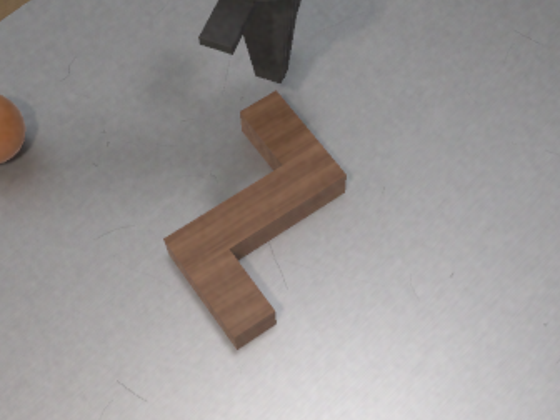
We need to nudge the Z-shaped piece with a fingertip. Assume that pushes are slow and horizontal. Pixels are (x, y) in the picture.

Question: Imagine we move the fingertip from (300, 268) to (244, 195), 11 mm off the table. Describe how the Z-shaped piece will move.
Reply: It slides along with almost no turn.
